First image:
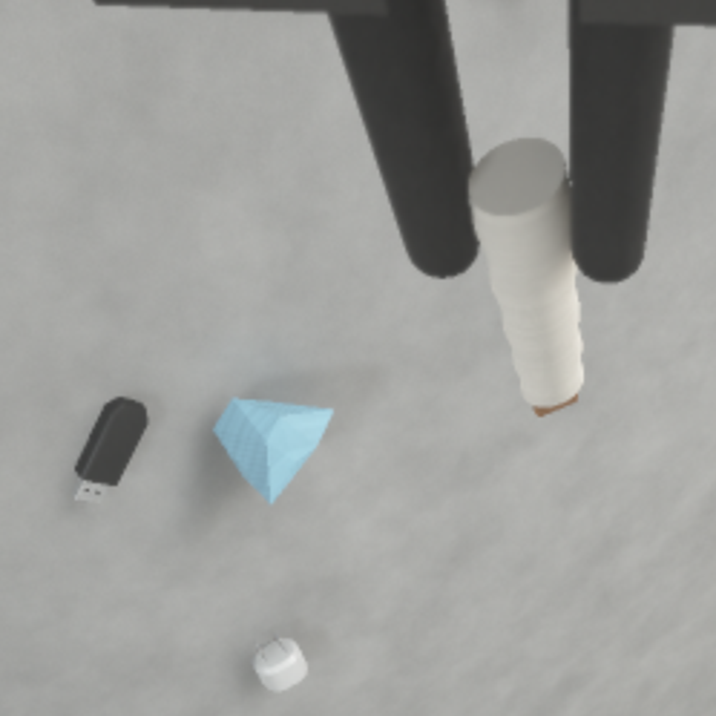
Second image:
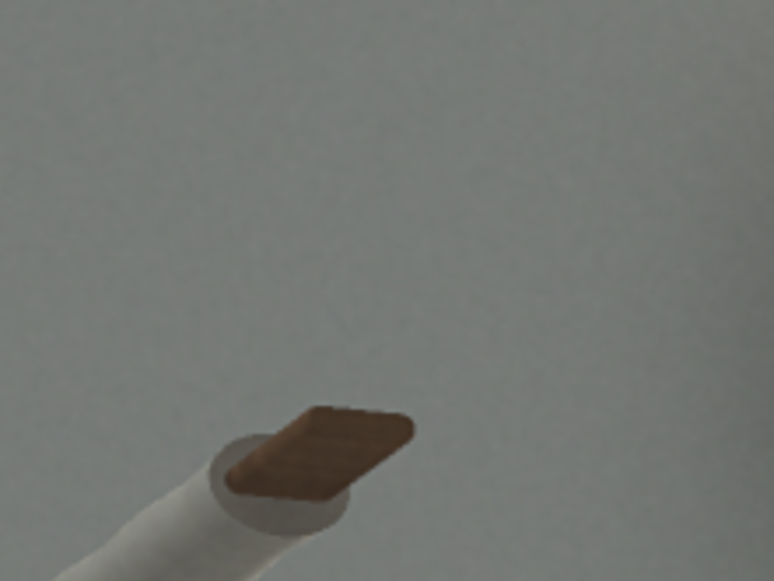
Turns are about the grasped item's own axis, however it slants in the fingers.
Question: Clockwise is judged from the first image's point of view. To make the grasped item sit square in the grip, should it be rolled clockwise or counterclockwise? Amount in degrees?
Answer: clockwise, 24 deg
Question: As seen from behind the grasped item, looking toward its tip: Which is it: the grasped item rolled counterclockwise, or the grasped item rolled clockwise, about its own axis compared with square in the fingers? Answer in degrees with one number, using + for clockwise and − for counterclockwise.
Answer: -24
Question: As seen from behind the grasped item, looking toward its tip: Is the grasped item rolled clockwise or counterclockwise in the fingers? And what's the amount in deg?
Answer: counterclockwise, 24 deg
